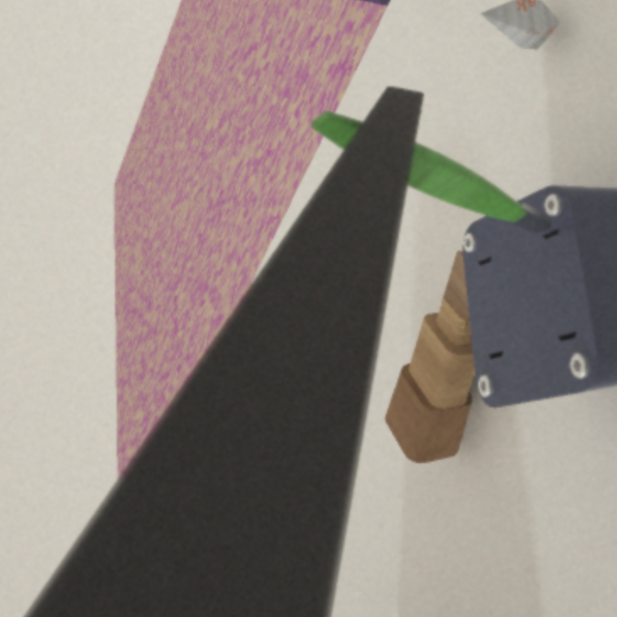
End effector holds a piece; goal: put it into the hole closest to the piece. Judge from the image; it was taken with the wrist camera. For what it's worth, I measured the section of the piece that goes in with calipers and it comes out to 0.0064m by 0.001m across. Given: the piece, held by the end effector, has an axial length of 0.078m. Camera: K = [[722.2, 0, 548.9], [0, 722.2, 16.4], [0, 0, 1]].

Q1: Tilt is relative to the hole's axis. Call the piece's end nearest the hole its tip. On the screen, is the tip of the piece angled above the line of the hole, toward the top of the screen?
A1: No

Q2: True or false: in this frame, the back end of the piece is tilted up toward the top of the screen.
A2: True

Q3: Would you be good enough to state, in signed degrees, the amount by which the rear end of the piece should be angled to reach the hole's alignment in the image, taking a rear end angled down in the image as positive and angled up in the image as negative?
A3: +13°

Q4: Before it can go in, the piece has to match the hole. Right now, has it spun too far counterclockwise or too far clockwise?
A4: counterclockwise

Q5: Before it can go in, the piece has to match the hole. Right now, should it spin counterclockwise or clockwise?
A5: clockwise

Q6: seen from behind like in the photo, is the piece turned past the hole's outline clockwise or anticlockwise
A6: anticlockwise

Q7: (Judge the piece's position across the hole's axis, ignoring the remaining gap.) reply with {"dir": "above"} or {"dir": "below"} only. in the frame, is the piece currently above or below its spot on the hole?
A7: {"dir": "above"}

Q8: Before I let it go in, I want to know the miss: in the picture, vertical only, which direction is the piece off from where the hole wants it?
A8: Up

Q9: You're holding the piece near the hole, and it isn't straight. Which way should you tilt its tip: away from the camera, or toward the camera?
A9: toward

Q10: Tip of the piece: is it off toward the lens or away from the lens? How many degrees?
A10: Away from the lens, 20°

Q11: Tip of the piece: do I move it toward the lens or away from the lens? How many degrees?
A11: Toward the lens, 20°
